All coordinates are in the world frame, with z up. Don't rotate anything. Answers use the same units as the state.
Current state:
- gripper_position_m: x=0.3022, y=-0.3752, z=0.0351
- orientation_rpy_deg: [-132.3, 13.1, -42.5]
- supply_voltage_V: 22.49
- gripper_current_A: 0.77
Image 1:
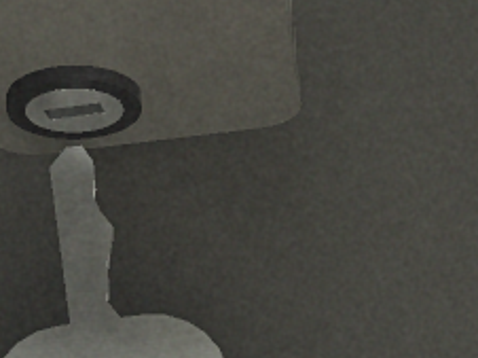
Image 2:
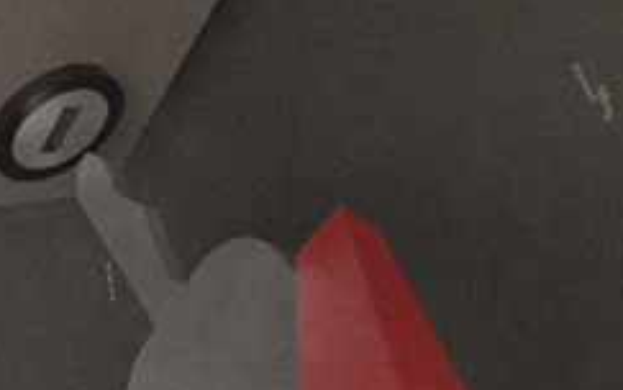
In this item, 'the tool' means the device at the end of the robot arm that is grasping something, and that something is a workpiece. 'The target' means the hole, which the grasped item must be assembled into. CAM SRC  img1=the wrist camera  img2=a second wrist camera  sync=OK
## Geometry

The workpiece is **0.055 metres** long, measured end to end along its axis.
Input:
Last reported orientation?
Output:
[-132.3, 13.1, -42.5]

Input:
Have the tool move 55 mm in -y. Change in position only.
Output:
x=0.0000, y=-0.0550, z=0.0000
